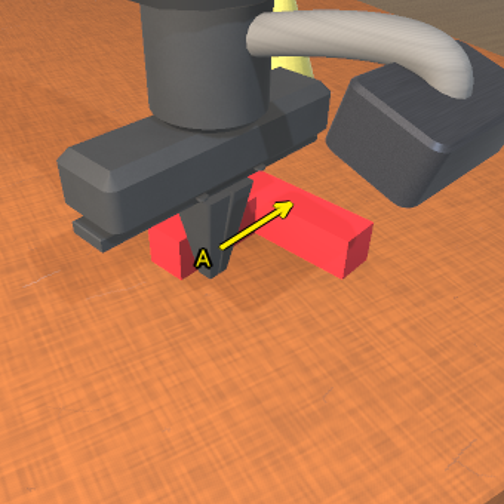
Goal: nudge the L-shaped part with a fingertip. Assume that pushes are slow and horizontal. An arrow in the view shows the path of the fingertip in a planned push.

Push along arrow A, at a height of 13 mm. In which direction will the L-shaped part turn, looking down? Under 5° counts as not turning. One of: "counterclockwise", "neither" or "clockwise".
neither
